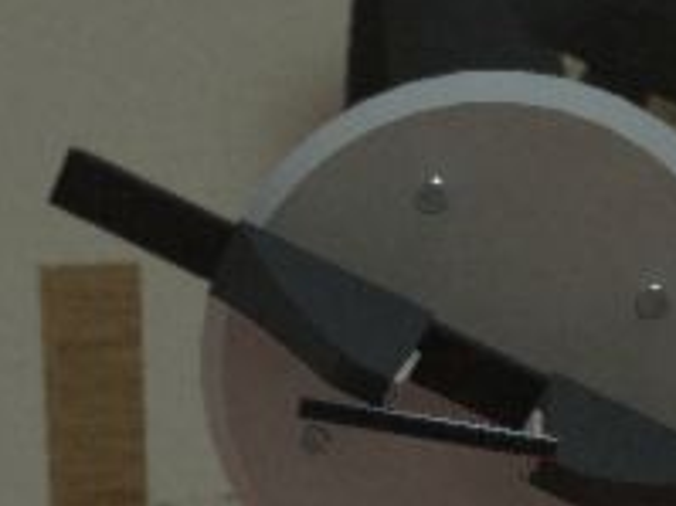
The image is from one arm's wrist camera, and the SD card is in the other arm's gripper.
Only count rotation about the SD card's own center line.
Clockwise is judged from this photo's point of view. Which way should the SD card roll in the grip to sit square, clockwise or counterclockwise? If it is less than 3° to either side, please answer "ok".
clockwise

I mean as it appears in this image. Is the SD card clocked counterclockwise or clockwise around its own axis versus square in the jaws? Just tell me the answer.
counterclockwise

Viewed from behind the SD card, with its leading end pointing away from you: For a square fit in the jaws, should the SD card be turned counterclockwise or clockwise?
counterclockwise

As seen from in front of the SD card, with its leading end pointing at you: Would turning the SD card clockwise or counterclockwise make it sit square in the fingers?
clockwise
